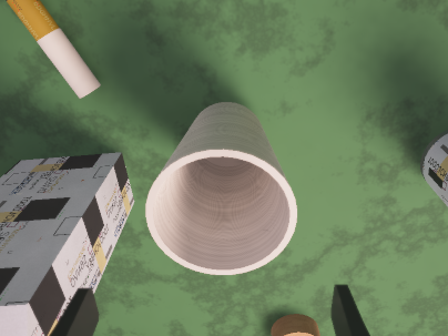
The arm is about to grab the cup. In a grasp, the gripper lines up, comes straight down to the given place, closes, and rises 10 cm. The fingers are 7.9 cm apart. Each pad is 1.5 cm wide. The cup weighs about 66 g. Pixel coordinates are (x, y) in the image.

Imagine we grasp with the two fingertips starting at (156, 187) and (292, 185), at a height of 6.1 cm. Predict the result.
It's held firmly, and lifts cleanly.
